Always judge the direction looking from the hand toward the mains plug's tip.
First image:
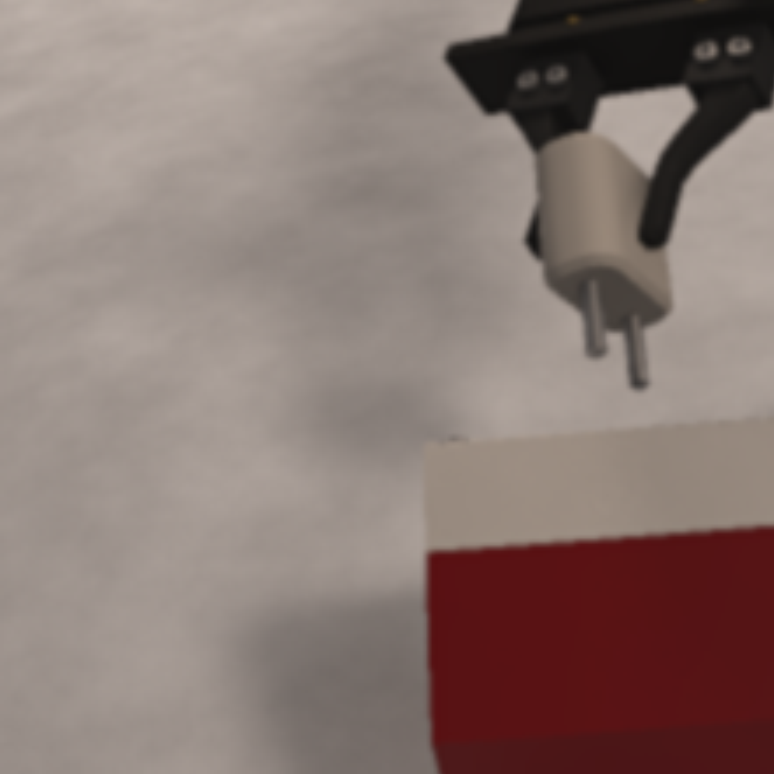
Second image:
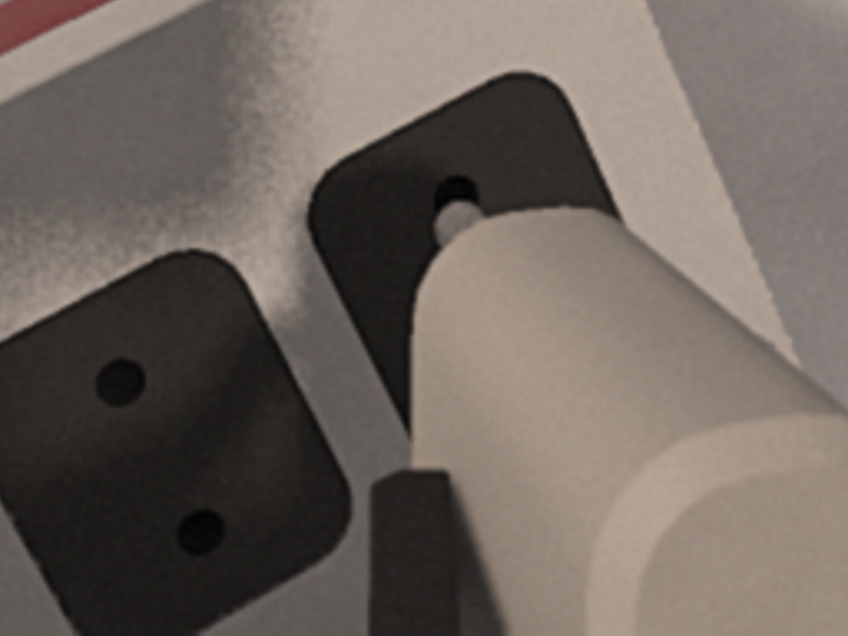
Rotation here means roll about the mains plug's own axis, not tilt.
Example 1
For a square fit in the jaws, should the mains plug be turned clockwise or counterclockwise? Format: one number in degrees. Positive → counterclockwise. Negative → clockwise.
0
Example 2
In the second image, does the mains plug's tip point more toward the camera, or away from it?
Away
